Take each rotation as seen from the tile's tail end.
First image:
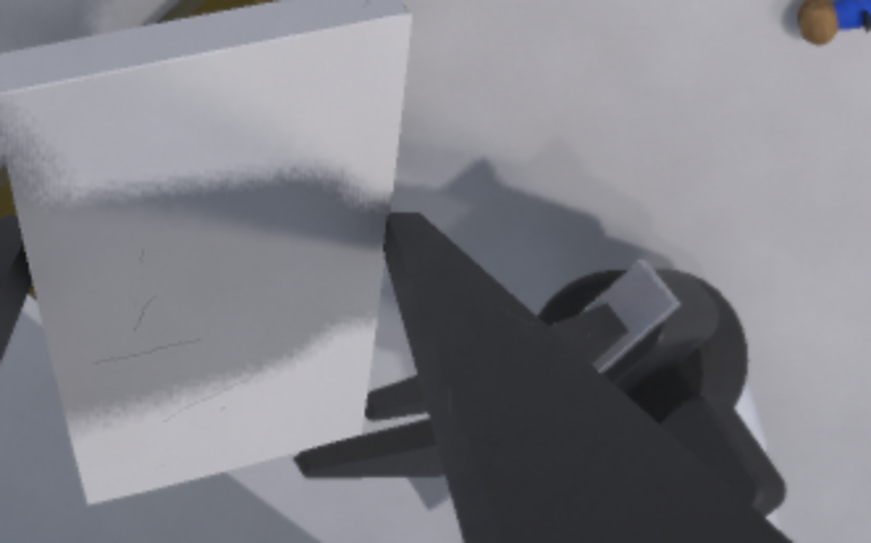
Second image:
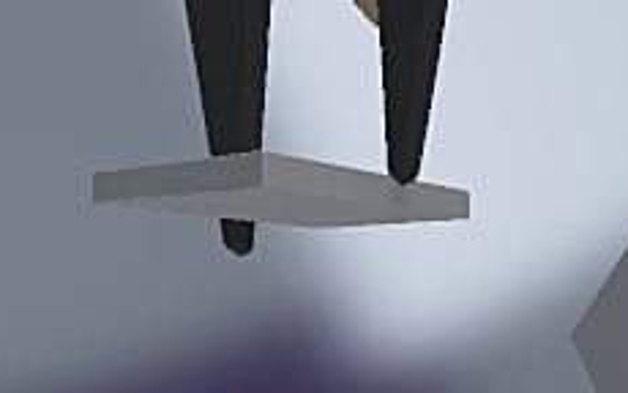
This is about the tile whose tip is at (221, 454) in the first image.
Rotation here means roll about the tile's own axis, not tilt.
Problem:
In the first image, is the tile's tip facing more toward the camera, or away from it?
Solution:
away
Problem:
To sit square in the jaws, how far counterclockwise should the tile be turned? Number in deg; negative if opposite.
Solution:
-17
